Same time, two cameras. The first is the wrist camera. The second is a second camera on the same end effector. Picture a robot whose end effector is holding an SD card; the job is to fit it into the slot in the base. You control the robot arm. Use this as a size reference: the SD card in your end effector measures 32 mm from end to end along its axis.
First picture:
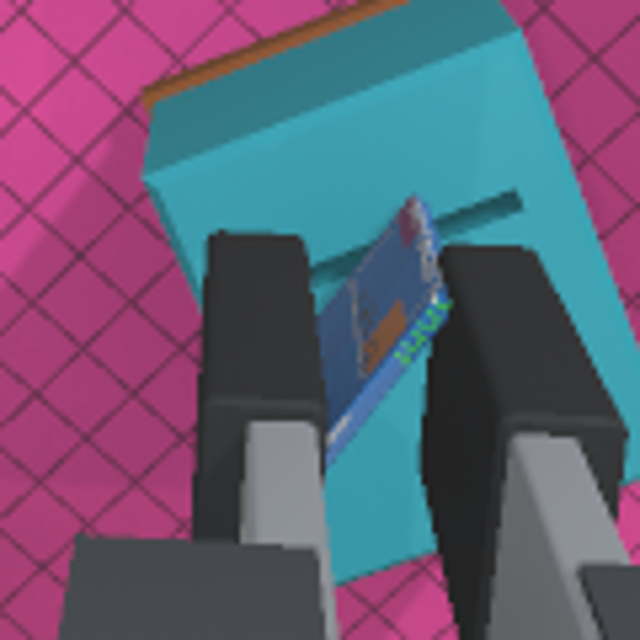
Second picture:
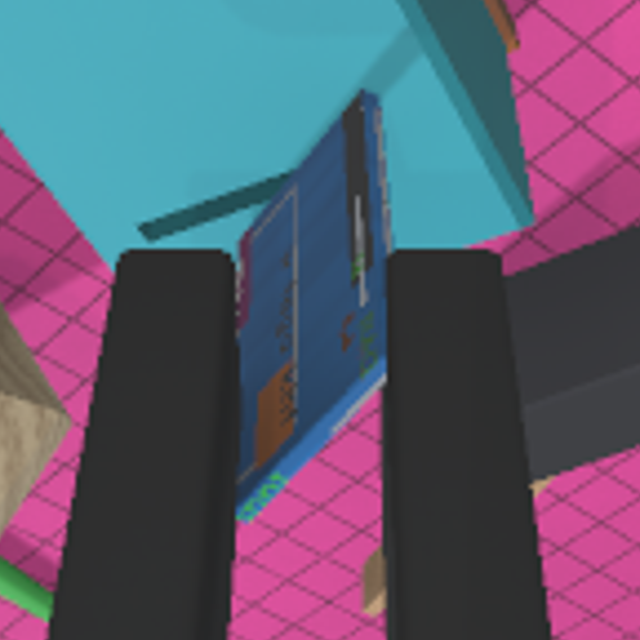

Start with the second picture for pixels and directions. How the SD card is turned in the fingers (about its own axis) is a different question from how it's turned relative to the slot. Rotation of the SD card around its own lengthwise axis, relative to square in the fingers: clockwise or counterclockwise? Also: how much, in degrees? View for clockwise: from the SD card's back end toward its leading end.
32° clockwise

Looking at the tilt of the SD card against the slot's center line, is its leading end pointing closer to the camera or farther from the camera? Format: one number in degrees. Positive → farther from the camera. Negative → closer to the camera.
-2

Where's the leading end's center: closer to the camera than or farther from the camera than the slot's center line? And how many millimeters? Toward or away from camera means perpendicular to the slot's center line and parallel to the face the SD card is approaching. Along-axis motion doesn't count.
5.4 mm closer

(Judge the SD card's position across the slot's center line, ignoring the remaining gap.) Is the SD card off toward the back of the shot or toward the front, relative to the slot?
Toward the front

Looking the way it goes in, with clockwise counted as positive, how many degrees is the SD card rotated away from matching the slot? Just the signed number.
-33

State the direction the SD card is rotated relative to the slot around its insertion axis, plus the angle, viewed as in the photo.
counterclockwise, 33°

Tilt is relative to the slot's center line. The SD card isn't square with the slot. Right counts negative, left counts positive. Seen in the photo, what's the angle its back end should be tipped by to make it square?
2°

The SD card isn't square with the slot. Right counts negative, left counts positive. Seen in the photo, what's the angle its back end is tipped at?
-2°
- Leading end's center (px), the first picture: [355, 282]
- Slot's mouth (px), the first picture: [414, 238]
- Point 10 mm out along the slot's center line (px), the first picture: [424, 271]
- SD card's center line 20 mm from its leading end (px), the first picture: [363, 350]
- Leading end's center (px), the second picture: [306, 170]
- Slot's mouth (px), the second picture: [246, 197]
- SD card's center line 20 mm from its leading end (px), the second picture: [309, 328]
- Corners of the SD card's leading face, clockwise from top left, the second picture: [361, 87], [380, 95], [255, 246], [237, 239]
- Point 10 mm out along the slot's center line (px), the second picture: [240, 269]
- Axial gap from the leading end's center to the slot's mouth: 1.4 mm
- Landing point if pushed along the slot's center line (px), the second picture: [306, 161]
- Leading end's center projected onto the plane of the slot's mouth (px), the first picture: [354, 278]

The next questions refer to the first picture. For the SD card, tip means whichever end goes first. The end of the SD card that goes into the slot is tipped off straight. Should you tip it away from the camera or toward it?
toward

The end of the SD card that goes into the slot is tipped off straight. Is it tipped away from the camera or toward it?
away
